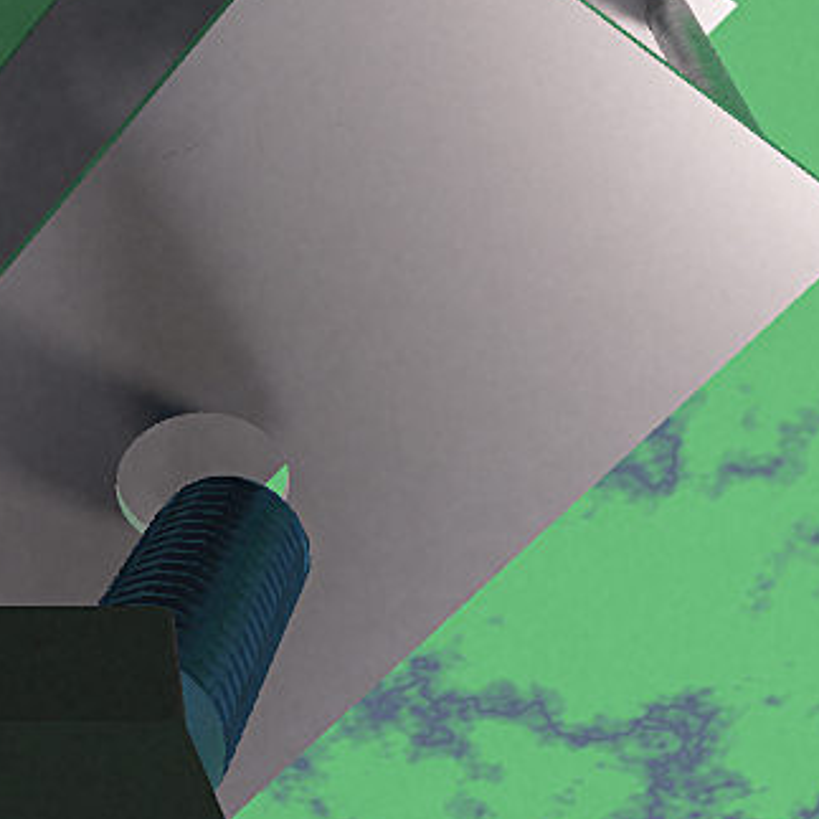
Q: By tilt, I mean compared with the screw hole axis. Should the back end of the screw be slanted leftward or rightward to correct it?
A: It should be slanted rightward.
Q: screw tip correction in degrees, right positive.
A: -12.5
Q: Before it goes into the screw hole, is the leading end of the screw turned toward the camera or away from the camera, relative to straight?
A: away
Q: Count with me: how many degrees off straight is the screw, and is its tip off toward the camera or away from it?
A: 17.8 degrees, away from the camera.
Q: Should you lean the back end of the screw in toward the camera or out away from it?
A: away
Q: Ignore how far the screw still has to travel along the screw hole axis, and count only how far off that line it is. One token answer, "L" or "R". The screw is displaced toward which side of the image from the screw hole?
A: R
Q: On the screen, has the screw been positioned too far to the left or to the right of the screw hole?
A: It has been positioned too far to the right.
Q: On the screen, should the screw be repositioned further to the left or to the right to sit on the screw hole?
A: It should be repositioned further to the left.
